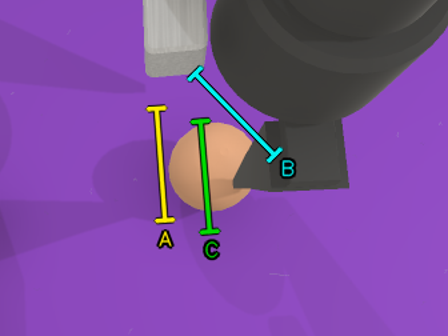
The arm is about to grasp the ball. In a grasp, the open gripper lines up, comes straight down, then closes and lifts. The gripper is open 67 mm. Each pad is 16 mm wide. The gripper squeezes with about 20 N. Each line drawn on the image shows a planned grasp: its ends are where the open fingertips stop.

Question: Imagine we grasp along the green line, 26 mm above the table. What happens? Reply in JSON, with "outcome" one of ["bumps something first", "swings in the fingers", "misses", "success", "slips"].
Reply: {"outcome": "success"}
